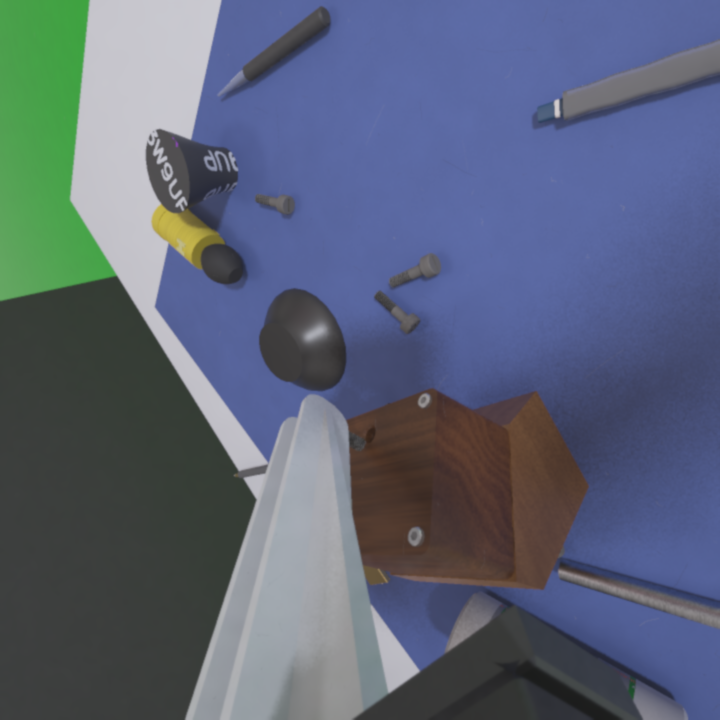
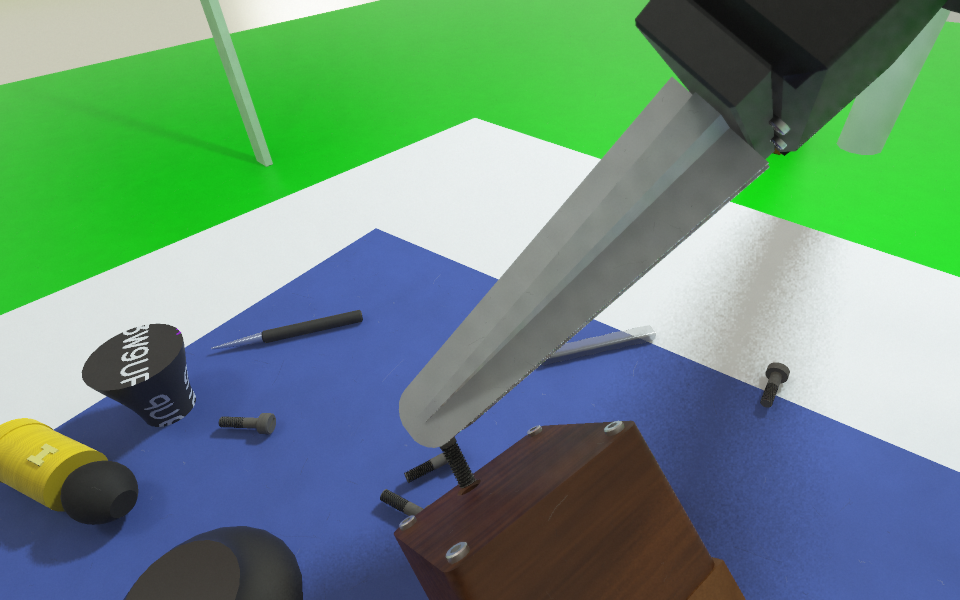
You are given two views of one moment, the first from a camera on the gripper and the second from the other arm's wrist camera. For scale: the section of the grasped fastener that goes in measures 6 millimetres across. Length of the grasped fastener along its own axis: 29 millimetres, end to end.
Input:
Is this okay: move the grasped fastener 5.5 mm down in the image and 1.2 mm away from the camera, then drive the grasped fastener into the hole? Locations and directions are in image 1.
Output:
Not yet. That move goes the wrong way. Swing the grasped fastener's back end 3° down in the image, pivoting on its tip. Move the grasped fastener 5.5 mm up in the image and 1.2 mm away from the camera. Then push it straight in.
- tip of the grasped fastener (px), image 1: [361, 445]
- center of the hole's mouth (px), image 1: [368, 434]
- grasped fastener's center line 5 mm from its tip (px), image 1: [352, 440]
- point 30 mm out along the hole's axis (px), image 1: [313, 410]
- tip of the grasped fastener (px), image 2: [468, 484]
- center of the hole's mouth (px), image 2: [469, 487]
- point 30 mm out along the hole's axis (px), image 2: [425, 409]
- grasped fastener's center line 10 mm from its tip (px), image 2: [454, 456]
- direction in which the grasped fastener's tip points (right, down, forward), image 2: [0.46, 0.88, -0.09]
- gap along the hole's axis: 2.6 mm
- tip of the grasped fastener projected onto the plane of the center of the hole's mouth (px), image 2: [472, 491]
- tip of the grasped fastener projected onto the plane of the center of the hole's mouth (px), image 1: [365, 446]
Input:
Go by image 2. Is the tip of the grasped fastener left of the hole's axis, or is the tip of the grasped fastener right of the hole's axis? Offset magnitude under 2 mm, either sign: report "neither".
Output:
neither
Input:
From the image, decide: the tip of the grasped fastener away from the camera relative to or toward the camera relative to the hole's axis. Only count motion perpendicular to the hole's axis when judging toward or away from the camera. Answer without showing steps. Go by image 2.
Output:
toward
